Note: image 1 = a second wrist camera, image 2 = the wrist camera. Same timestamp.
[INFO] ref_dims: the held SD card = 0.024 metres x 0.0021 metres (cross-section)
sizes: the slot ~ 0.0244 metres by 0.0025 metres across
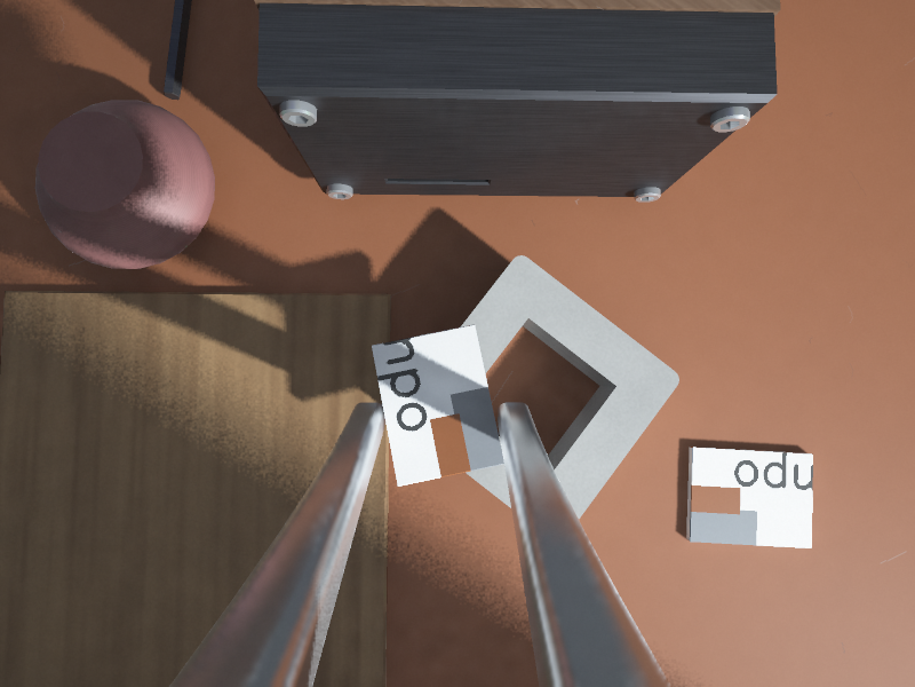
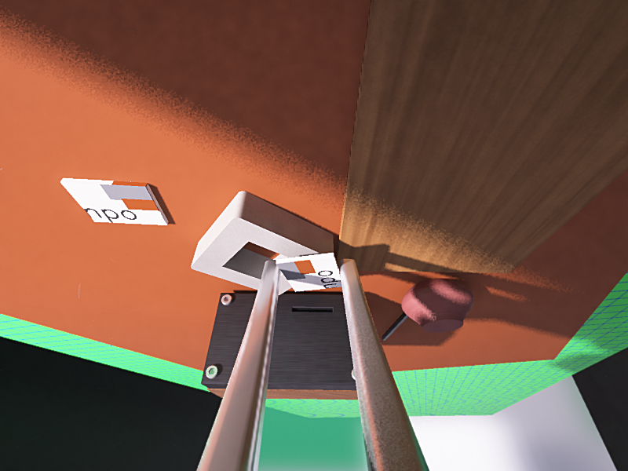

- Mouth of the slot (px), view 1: (437, 181)
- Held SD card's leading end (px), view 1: (423, 335)
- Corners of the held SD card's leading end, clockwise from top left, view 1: (371, 345), (474, 324), (474, 325), (372, 346)
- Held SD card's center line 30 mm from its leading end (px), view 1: (449, 466)
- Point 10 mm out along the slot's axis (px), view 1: (437, 222)
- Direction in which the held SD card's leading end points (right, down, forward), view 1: [-0.20, -0.97, 0.14]
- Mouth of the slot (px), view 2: (312, 309)
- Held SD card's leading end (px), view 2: (319, 287)
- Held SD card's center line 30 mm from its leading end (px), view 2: (305, 260)
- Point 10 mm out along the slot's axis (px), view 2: (312, 302)
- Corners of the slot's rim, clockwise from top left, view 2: (292, 307), (332, 307), (332, 311), (292, 311)
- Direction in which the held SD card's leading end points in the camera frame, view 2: [0.20, 0.52, 0.83]
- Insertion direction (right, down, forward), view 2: [0.00, 0.59, 0.81]
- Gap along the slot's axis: 37.4 mm
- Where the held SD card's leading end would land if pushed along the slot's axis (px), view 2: (317, 315)
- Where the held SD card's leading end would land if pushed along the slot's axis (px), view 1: (424, 176)

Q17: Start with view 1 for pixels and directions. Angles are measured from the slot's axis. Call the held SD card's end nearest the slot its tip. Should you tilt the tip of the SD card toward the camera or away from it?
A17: toward

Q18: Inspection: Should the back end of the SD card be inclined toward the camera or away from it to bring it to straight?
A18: The back end should be inclined 5° away from the camera.

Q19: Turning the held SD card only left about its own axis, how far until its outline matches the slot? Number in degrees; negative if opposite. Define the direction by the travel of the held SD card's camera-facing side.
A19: -2

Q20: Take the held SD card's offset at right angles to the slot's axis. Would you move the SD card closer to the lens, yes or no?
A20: No

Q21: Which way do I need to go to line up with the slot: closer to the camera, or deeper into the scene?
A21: Deeper into the scene.

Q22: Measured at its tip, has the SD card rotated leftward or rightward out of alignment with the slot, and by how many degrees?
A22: Leftward, 11°

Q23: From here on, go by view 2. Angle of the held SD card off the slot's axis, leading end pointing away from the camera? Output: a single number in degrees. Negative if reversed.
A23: 5

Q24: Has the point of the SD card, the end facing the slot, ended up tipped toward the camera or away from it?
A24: Away from it

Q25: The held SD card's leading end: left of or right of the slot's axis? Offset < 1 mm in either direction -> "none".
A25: Right

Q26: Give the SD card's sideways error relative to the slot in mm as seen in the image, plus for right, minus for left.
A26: +3.2 mm
